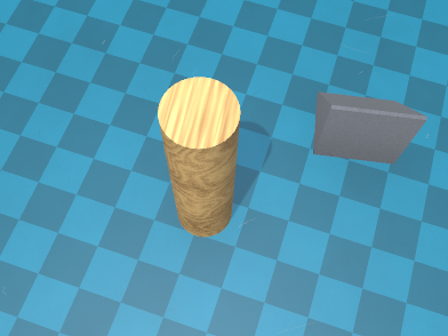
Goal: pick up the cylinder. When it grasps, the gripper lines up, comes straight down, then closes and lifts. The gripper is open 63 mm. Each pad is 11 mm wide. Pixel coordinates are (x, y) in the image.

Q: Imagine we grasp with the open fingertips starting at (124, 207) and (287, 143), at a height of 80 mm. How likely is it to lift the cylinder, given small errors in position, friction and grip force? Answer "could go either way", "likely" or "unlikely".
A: could go either way
